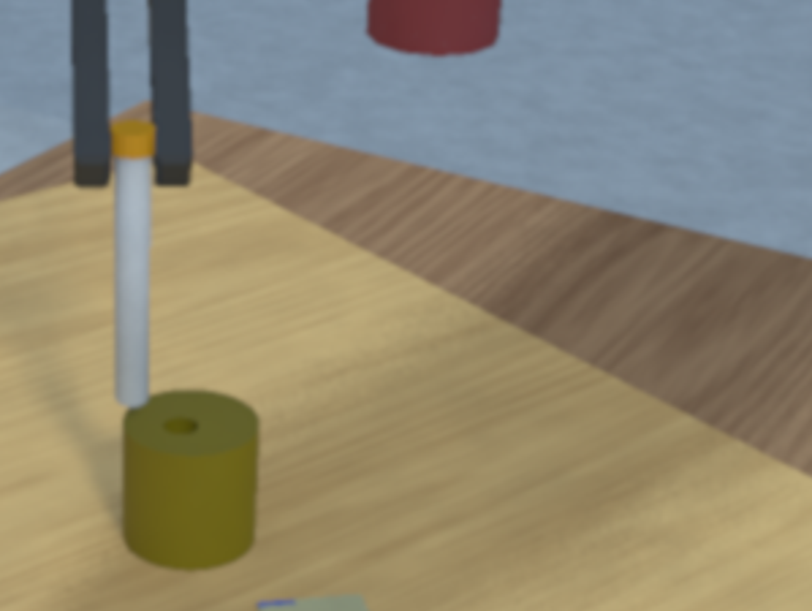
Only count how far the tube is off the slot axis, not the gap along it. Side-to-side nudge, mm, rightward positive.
14.1 mm
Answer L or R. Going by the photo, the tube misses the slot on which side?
L
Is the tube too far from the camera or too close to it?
Too far from the camera, by 3.0 mm.
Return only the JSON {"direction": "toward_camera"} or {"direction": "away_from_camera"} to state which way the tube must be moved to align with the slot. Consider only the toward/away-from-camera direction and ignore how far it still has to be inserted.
{"direction": "toward_camera"}
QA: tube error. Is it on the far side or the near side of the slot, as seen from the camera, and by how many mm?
Far side, 3.0 mm
